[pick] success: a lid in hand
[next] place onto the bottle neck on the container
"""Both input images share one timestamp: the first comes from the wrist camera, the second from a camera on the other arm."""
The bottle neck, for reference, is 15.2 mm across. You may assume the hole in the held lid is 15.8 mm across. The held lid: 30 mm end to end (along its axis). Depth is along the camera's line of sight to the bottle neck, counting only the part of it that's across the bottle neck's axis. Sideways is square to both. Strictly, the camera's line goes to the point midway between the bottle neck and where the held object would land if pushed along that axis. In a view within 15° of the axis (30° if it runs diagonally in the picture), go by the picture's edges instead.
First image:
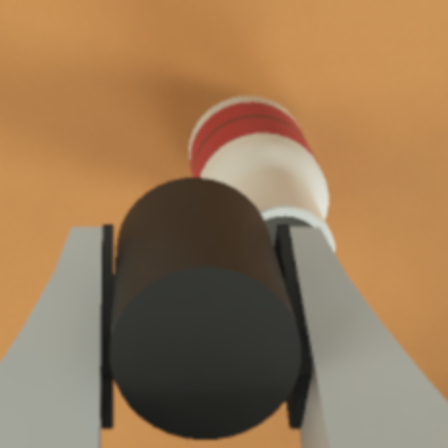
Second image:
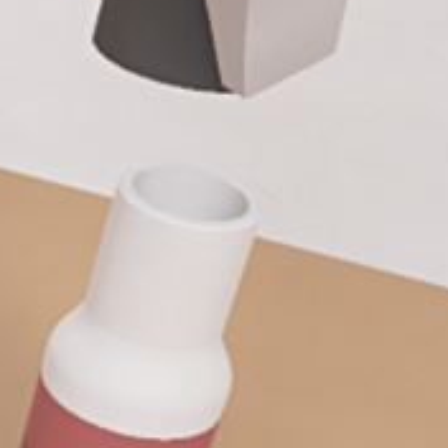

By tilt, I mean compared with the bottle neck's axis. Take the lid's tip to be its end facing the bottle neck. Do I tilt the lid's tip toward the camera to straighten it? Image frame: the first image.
Yes.
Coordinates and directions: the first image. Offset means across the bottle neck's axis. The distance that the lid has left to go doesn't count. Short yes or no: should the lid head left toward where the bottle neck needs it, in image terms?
No
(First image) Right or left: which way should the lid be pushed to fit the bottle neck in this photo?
It should be pushed to the right.
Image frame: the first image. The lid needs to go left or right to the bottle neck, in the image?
Right
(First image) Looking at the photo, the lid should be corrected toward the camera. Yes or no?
No
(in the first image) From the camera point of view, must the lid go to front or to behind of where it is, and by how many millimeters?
To behind, 8.4 mm
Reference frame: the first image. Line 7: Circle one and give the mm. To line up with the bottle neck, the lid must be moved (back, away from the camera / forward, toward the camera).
Back, away from the camera, 8.4 mm
